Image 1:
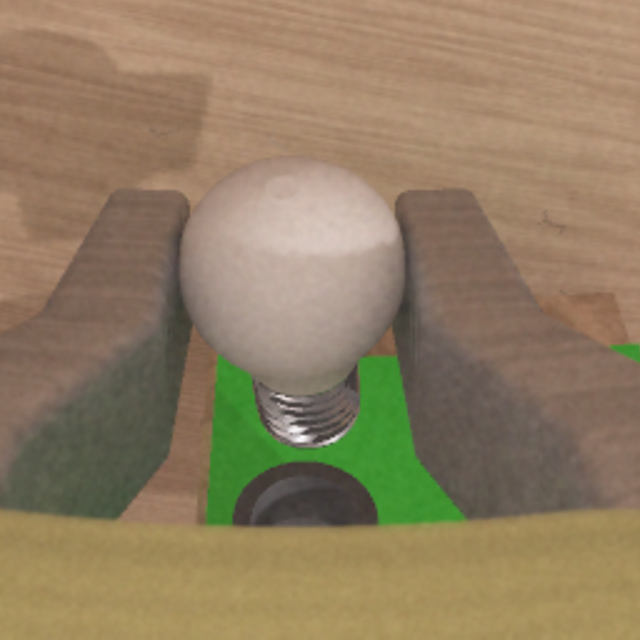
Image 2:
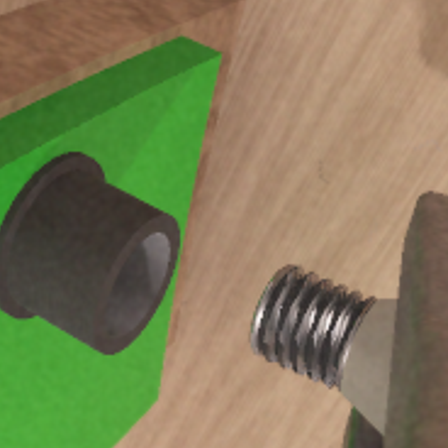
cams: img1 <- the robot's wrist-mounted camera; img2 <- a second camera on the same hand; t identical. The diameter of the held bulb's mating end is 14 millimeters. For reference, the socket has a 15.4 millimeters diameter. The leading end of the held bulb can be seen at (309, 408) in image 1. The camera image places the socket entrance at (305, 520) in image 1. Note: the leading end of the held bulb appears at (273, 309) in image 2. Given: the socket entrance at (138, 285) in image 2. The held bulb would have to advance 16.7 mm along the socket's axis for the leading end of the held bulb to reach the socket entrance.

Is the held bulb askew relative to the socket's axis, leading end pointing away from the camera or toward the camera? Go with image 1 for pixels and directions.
Away

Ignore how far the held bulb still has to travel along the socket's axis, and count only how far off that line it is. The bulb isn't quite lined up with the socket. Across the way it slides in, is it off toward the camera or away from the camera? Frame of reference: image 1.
away

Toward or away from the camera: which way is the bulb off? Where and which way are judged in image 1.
Away from the camera

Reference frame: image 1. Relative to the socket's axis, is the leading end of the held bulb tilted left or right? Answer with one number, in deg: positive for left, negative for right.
-5
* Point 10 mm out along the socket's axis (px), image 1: (307, 487)
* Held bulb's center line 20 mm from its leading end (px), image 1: (298, 321)
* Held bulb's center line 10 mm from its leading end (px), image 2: (337, 336)
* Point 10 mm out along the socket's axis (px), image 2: (199, 318)
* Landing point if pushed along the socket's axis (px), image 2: (173, 257)
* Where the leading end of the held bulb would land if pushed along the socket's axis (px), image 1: (305, 469)

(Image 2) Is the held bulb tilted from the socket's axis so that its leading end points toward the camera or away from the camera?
Away
